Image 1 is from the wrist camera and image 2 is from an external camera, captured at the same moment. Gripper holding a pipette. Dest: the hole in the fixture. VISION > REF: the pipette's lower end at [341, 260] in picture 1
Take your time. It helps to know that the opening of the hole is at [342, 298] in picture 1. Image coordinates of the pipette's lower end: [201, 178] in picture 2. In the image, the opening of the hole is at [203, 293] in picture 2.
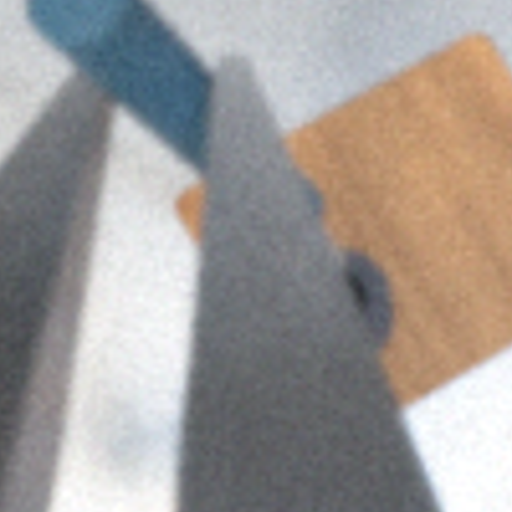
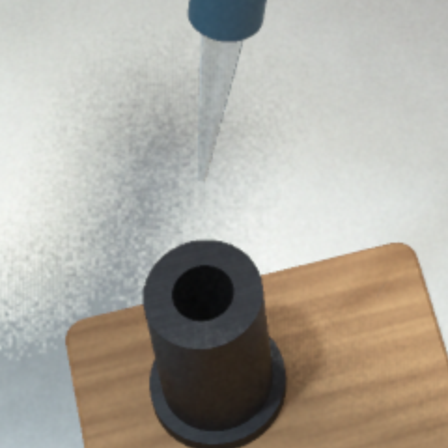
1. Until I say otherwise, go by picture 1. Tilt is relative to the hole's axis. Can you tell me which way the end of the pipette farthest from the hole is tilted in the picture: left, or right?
Left
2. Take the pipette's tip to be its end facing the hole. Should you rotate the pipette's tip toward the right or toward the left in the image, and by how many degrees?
Toward the left, 14°
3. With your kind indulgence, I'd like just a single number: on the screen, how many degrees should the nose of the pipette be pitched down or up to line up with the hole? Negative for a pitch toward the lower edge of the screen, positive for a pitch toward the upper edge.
+6°
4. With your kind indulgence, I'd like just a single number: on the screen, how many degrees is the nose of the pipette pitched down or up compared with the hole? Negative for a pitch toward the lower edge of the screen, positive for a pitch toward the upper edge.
-6°
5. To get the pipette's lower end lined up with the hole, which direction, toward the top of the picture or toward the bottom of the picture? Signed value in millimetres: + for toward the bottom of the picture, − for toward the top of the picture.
2
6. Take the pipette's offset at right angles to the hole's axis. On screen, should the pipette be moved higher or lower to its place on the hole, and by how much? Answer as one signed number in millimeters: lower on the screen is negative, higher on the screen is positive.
-2 mm
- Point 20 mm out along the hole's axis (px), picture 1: [344, 285]
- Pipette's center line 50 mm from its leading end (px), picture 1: [247, 167]
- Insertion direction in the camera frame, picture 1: [-0.05, 0.23, 0.97]
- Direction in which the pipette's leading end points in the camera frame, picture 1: [0.20, 0.32, 0.93]
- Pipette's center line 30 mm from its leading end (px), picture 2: [225, 14]
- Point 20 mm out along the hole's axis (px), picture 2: [191, 227]
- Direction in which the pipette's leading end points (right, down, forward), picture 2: [-0.18, 0.76, 0.63]
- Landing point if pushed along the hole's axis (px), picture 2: [219, 292]
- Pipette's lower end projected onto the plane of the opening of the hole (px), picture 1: [338, 285]
